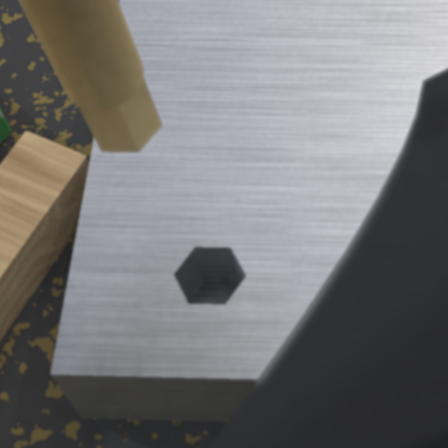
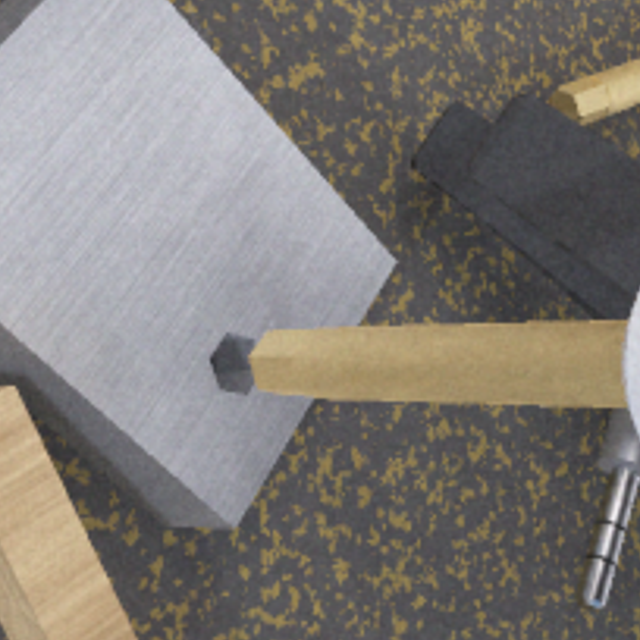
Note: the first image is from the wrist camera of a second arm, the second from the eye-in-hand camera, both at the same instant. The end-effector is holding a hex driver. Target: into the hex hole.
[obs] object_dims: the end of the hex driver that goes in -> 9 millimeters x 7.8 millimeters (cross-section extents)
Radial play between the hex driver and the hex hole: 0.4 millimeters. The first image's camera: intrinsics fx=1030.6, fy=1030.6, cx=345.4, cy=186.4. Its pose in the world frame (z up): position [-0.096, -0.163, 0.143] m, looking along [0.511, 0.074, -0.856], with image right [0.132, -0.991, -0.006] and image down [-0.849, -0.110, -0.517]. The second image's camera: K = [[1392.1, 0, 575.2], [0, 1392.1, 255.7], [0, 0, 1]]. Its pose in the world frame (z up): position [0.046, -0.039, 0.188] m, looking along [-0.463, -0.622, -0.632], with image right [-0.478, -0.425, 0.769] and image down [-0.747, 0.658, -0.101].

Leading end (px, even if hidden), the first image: [126, 127]
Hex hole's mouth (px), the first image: [209, 275]
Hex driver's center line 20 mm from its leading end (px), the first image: [78, 19]
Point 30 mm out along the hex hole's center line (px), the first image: [177, 154]
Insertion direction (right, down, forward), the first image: [0.01, 0.52, 0.86]
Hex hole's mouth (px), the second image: [237, 363]
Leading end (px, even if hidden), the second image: [274, 363]
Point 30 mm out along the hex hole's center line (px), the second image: [374, 352]
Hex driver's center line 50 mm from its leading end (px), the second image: [553, 363]
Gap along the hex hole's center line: 23.2 mm
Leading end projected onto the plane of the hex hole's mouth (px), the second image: [170, 371]
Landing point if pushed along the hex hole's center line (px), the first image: [158, 221]
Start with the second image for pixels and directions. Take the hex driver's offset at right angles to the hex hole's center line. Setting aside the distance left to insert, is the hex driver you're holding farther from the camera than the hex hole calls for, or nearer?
Nearer
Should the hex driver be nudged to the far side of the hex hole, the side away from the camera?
Yes
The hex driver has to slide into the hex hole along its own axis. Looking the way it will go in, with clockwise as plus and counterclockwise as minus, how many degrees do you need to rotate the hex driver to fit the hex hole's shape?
-2°
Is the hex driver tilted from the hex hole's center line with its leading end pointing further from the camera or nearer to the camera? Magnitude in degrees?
Further, 2°
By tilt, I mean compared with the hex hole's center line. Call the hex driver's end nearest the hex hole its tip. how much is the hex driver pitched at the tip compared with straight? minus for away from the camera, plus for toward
-2°
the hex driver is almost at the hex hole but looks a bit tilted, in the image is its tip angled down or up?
its tip is angled up.
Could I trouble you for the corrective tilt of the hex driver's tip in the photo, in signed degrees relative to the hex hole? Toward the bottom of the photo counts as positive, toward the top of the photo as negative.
+3°
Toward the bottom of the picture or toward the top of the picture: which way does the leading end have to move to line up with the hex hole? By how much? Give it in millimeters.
Up, 0.3 mm
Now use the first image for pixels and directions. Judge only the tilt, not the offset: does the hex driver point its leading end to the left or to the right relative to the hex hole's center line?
Right
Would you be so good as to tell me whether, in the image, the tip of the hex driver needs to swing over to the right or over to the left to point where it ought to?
It needs to swing 4° over to the left.
